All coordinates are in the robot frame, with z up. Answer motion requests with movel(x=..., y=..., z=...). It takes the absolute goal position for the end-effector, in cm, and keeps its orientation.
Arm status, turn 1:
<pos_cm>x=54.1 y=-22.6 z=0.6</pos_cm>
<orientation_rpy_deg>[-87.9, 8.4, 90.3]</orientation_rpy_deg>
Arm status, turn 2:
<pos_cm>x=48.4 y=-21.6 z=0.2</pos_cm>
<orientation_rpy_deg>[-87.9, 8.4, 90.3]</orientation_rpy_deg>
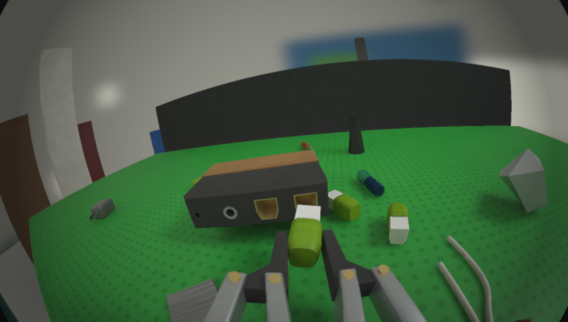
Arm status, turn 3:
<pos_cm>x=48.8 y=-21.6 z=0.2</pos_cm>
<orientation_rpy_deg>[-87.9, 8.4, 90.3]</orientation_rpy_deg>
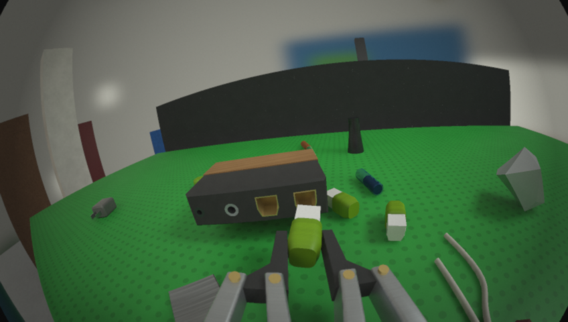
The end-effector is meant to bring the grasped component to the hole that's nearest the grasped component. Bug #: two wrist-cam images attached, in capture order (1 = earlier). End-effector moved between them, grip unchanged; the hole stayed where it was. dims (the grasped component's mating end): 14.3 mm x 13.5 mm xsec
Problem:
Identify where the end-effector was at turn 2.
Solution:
x=48.4 y=-21.6 z=0.2
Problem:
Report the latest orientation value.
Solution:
[-87.9, 8.4, 90.3]
